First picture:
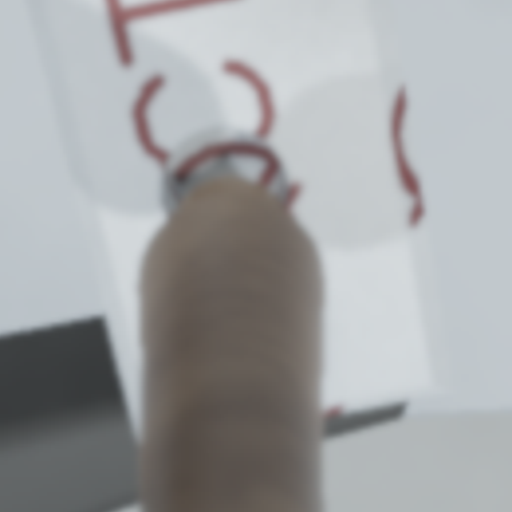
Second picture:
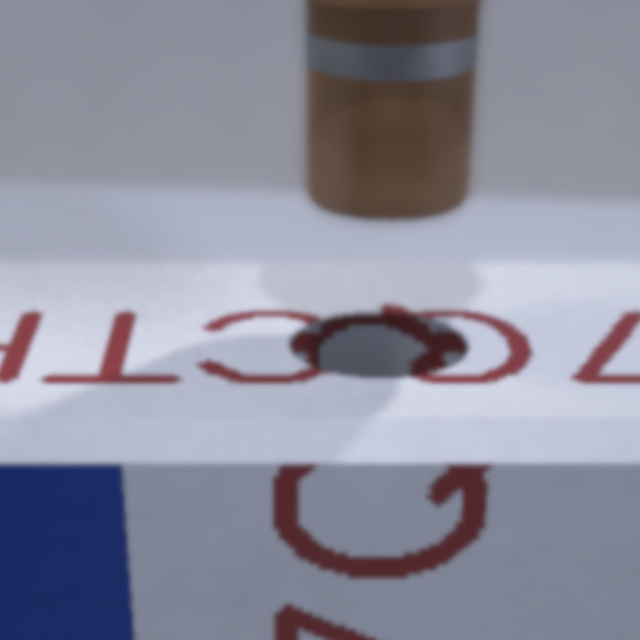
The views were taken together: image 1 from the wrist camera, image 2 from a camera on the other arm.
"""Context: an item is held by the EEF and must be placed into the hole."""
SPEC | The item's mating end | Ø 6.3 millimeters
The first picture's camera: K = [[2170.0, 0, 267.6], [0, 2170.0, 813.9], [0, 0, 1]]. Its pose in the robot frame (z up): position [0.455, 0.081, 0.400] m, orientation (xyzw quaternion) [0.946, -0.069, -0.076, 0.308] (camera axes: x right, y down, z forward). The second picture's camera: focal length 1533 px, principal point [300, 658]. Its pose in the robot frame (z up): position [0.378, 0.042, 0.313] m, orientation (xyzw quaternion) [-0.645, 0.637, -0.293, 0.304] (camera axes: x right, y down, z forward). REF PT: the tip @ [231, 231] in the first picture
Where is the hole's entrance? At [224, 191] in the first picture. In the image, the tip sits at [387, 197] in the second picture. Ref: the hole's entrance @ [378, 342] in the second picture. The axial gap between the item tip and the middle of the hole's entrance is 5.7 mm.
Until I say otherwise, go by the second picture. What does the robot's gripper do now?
It's lined up and straight, so slide it straight in.
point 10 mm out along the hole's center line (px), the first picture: [224, 259]
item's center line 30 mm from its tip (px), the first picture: [231, 487]
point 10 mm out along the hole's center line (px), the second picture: [386, 83]
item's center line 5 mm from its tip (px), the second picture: [391, 60]
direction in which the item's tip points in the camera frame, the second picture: [0.00, 0.84, 0.55]
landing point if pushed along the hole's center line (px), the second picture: [383, 339]
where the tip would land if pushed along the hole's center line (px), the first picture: [231, 193]
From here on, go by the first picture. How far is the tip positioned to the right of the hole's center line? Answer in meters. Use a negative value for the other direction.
+0.0004
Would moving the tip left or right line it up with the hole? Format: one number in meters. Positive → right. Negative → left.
-0.0004
